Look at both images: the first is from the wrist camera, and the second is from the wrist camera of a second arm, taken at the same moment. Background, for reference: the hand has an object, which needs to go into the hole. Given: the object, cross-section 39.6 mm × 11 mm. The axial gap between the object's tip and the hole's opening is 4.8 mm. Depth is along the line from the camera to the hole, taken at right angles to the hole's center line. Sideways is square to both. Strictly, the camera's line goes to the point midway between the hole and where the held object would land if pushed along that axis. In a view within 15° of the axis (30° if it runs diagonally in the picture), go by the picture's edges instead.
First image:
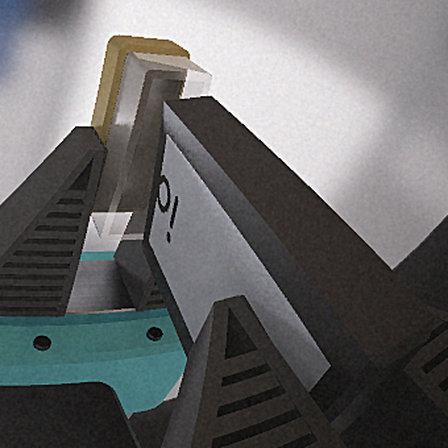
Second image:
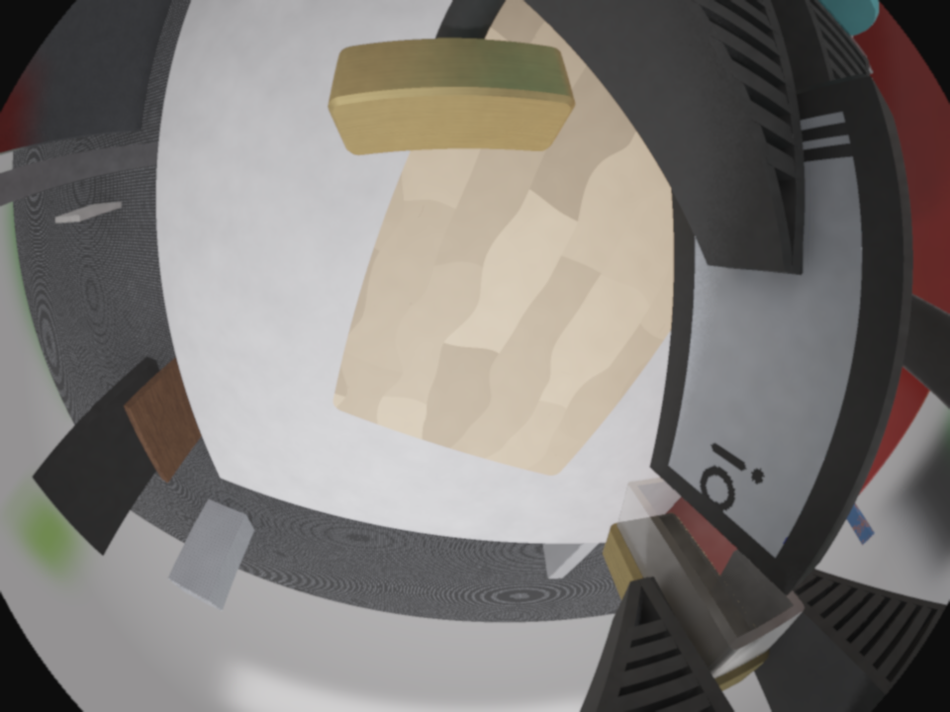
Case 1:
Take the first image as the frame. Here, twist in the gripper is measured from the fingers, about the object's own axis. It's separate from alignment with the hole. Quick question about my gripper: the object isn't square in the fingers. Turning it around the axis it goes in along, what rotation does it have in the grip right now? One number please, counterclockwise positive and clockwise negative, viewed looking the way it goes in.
3°

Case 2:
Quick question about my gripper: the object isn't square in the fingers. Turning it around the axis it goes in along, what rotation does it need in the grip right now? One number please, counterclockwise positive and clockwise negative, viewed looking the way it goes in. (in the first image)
-3°

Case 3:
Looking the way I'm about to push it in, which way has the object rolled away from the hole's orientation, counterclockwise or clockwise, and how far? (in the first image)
Counterclockwise, 9°.

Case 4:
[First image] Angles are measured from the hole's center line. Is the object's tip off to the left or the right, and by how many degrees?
The right, 2°

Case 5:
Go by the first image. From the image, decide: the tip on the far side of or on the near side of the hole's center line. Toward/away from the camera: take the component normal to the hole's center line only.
far side

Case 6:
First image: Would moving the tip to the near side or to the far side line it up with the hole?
near side
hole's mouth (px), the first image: [156, 164]
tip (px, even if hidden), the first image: [173, 175]
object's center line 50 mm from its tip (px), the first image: [283, 352]
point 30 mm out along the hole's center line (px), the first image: [215, 246]
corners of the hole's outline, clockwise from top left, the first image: [152, 78], [204, 81], [155, 232], [108, 234]
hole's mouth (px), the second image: [708, 540]
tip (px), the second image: [727, 518]
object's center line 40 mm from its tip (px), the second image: [783, 285]
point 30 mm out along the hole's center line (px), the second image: [760, 384]
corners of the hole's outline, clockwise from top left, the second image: [637, 485], [684, 478], [793, 605], [737, 637]
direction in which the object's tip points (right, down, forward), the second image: [0.03, 0.97, 0.25]
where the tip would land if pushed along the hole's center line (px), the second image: [718, 537]
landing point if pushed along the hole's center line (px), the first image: [165, 164]

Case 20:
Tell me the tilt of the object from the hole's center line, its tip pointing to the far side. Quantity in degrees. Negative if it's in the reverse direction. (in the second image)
+2

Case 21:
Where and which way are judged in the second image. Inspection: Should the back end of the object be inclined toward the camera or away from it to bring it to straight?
The back end should be inclined 2° away from the camera.
